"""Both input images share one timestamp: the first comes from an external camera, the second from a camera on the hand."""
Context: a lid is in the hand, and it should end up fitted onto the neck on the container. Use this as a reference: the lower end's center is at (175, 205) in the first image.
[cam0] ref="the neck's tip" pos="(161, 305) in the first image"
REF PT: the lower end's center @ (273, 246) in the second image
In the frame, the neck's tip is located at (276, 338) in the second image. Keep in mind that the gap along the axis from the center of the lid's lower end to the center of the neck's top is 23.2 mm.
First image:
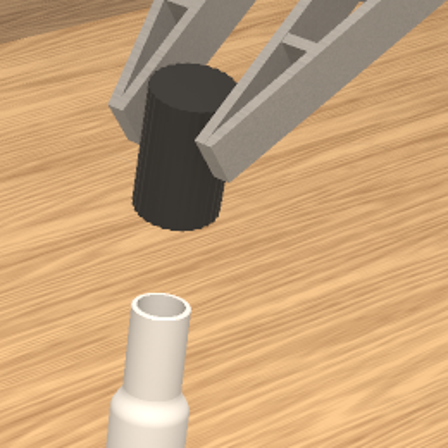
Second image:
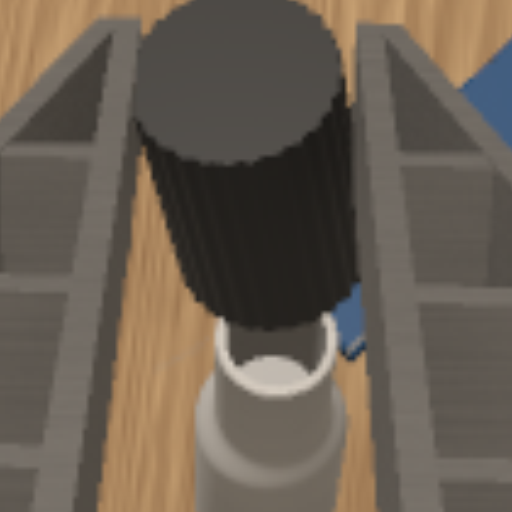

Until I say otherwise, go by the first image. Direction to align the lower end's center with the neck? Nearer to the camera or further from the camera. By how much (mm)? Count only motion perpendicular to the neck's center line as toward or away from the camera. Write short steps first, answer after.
The first image: lower end at (175, 205), neck at (161, 305)
The second image: lower end at (273, 246), neck at (276, 338)
Let g be the gap along the axis, d the offset away from the first image's camera, and s the offset to the right in the first image
s ≈ 0.7 mm
In the first image it looks 20.5 mm out along the axis: 0.89 g + 0.45 d = 20.5
In the second image it looks 8.4 mm out along the axis: 0.37 g - 0.7 d - 0.61 s = 8.4
Solving: g = 23.2 mm, d = -0.3 mm
Answer: further, 0.3 mm
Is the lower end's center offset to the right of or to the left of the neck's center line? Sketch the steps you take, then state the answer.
Lower end at (175, 205), neck at (161, 305)
Gap along the axis ≈ 23.2 mm
Pushed straight on, it lands at (164, 307)
Its miss has a component of 3.2 px to the right
Scale that way ≈ 4.81 px/mm
Offset = 3.2 / 4.81 = 0.7 mm
Answer: right
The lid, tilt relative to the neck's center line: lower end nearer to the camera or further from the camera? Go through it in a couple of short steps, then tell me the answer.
Lower end at (175, 205)
20 mm back along its center line: (189, 121)
If it were straight, that would be at (186, 112)
The difference has a component of 7.0 px nearer to the camera
At about 1.88 px/mm, that's 7.0 / 1.88 = 3.7 mm
Its tail end leans asin(3.7 / 20) = 11° that way, so its lower end points further from the camera
Answer: further
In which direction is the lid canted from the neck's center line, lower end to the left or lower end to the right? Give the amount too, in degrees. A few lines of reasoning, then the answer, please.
Lower end at (175, 205)
20 mm back along its center line: (189, 121)
If it were straight, that would be at (186, 112)
The difference has a component of 3.7 px to the right
At about 5.09 px/mm, that's 3.7 / 5.09 = 0.7 mm
Its tail end leans asin(0.7 / 20) = 2° that way, so its lower end points to the left
Answer: left, 2 degrees
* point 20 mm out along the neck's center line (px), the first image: (171, 218)
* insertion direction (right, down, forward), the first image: [-0.06, 0.86, 0.51]
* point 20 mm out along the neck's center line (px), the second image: (281, 259)
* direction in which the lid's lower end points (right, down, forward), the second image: [0.16, 0.59, 0.79]
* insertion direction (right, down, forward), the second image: [0.02, 0.49, 0.87]
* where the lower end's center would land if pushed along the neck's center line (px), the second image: (268, 338)
